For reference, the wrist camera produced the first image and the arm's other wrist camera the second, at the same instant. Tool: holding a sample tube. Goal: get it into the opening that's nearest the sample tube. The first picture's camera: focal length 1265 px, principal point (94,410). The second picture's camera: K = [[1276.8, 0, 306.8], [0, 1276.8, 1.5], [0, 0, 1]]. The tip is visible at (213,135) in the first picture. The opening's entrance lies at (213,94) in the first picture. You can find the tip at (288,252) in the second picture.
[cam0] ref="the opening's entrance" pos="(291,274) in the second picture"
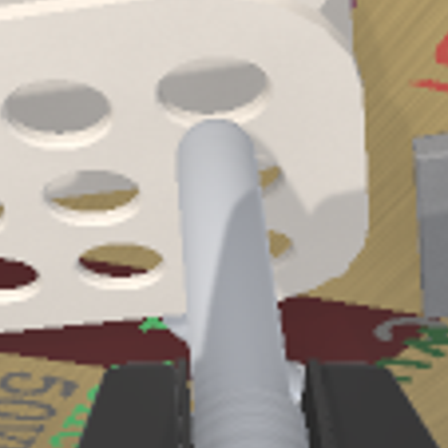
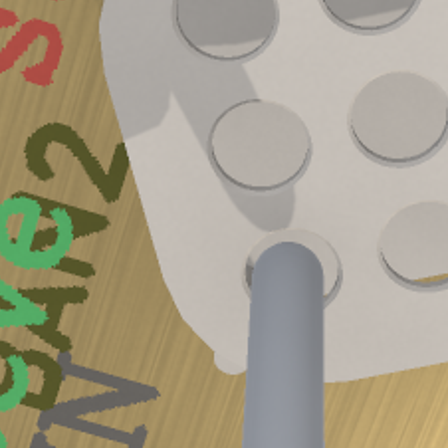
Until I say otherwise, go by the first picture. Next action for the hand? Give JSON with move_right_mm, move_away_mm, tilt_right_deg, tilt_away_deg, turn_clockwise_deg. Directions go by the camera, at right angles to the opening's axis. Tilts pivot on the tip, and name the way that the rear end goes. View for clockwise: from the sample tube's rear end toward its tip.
{"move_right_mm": 0.2, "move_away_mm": -4.3, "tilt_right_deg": -2, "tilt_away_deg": 19, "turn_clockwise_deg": 0}
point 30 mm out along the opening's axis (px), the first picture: (223,342)
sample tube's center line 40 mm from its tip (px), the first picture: (241,397)
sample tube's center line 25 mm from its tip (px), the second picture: (283,426)
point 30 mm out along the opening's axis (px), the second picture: (285,415)
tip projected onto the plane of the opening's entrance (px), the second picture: (289,243)
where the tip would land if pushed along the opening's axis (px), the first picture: (212,118)
